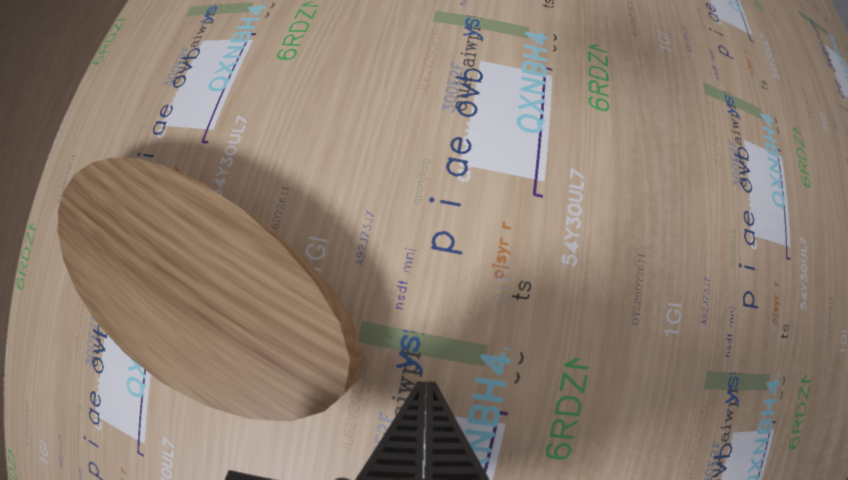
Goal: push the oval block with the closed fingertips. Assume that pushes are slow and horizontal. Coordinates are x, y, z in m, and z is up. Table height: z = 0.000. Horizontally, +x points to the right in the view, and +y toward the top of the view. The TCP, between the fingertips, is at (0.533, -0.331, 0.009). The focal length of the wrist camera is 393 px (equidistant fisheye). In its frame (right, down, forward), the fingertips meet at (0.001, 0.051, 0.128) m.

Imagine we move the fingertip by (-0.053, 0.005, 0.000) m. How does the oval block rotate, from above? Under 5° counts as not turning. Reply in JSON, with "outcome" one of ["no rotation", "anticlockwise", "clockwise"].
{"outcome": "clockwise"}
